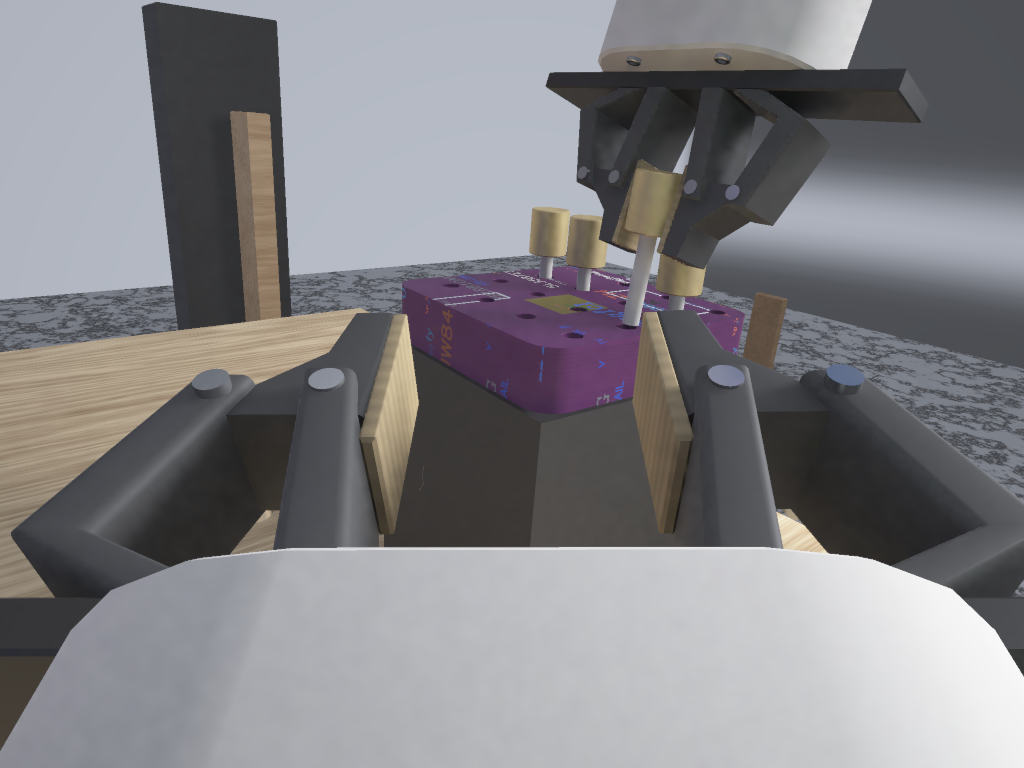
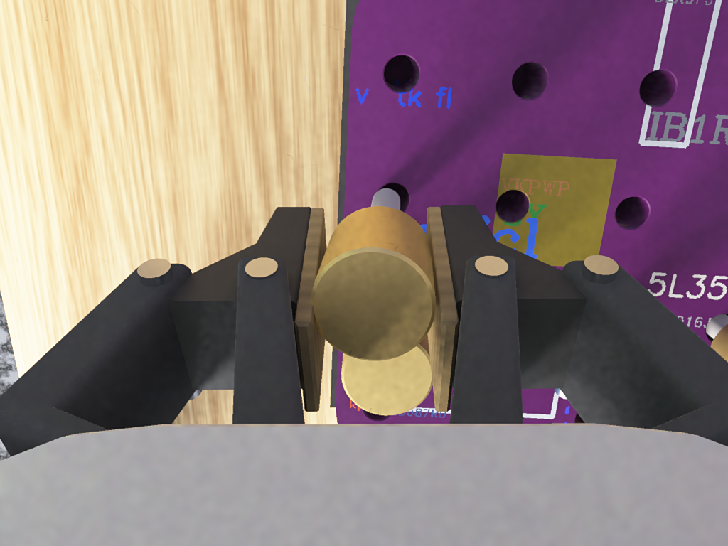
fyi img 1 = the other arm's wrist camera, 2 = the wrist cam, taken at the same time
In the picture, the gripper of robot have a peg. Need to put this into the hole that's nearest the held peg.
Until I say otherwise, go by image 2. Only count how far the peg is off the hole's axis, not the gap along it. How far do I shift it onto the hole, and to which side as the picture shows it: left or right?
1 mm to the right
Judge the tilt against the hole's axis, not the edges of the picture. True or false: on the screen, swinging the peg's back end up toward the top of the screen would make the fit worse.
False
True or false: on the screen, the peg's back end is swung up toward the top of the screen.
False
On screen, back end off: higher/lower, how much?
Lower, 2°
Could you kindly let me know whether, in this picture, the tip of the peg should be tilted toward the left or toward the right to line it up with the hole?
The tip should be tilted toward the left.
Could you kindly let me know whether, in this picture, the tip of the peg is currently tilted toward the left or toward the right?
The tip is tilted toward the right.
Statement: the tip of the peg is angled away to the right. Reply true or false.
true
